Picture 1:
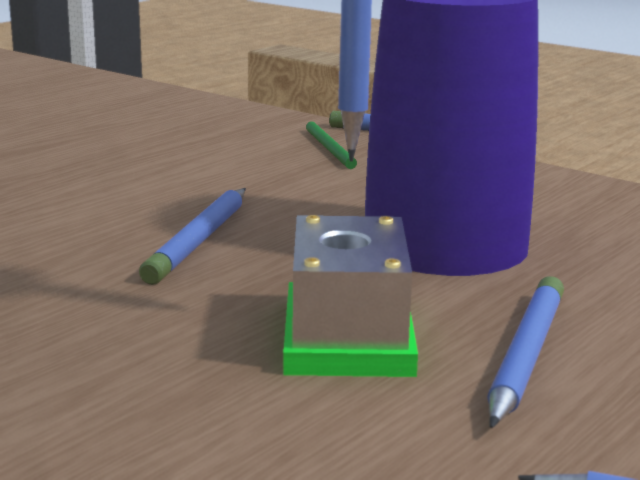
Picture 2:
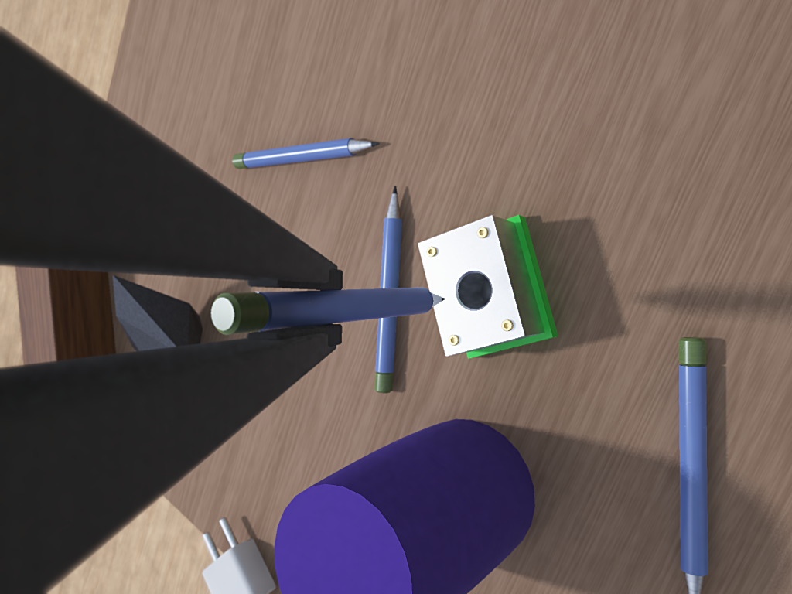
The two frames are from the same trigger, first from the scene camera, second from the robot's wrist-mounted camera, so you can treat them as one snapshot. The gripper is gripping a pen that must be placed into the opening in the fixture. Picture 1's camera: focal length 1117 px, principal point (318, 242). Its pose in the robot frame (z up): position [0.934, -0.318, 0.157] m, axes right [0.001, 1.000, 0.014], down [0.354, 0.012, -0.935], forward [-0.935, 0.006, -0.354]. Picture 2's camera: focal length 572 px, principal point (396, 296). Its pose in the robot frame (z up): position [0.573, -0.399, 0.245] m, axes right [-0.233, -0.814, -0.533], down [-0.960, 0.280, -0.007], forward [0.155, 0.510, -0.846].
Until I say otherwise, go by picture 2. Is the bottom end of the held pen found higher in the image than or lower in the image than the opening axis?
Lower
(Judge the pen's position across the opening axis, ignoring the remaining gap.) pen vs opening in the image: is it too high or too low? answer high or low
low
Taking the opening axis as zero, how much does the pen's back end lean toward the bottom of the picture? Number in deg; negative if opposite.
2
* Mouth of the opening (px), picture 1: (345, 239)
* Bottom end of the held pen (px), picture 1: (351, 161)
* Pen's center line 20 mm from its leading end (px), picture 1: (353, 97)
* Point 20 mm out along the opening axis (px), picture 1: (346, 179)
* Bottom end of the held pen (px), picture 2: (444, 298)
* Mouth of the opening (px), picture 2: (473, 290)
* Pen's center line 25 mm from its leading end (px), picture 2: (409, 301)
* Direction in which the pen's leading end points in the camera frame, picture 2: [0.53, -0.03, 0.85]
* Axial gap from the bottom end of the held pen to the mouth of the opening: 24.9 mm
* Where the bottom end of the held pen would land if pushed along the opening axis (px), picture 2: (472, 299)
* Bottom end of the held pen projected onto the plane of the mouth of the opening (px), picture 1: (349, 236)
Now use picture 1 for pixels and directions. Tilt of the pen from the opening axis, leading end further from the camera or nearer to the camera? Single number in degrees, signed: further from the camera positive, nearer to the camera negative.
-2
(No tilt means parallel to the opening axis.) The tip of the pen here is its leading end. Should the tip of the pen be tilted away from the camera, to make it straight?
Yes
